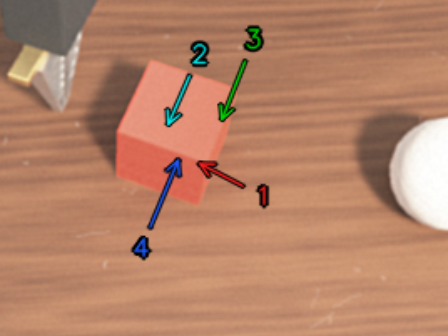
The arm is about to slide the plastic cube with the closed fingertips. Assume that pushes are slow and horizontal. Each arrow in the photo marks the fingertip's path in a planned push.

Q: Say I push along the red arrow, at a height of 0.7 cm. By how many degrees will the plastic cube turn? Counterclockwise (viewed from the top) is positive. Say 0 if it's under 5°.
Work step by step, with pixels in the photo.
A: The push goes from (242, 186) to (200, 163).
In the photo, it goes mostly left.
The center of mass is at (174, 133). Projected to the push's height, it's at (172, 150).
The push's line passes through the center of mass.
Pushing left, through the center of mass, slides it with almost no turn.
Answer: 0
